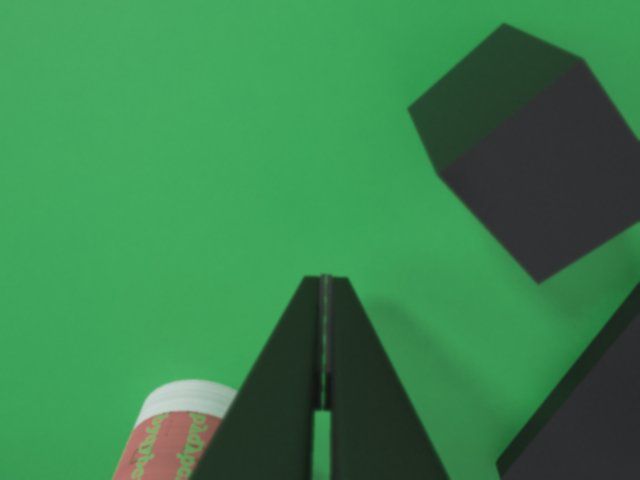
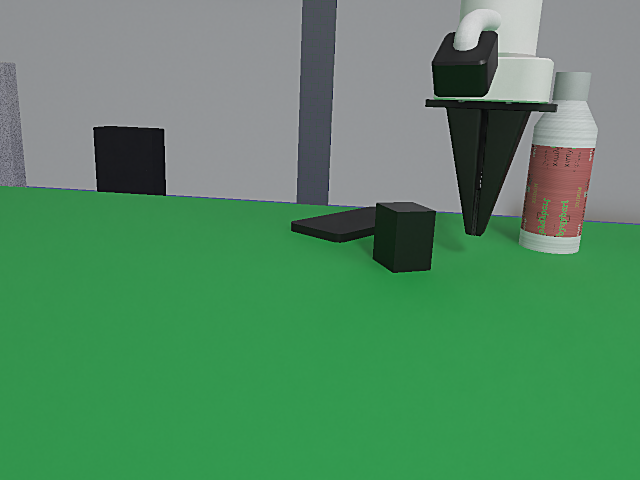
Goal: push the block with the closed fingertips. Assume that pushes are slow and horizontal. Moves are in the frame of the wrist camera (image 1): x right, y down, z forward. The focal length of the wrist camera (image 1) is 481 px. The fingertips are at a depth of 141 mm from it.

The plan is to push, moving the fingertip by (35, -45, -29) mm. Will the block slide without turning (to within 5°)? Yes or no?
No

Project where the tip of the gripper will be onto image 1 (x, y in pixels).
(475, 111)

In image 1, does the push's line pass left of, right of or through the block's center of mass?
Left of it
